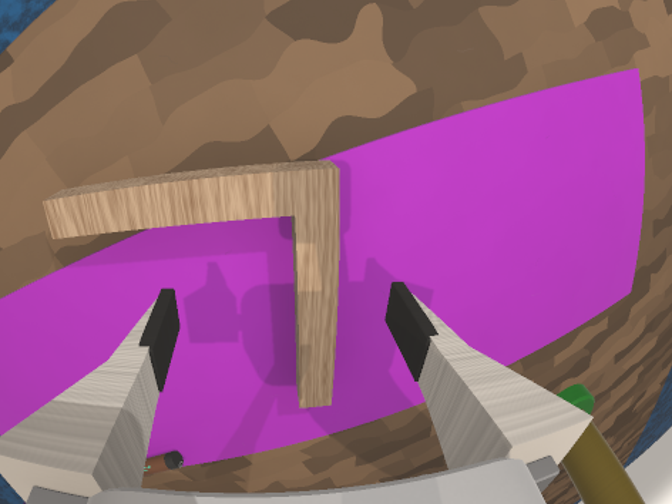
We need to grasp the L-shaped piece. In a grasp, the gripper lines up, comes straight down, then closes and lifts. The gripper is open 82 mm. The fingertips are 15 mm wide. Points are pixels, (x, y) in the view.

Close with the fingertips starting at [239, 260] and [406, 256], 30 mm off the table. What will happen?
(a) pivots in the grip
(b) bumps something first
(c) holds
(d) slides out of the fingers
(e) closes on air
e
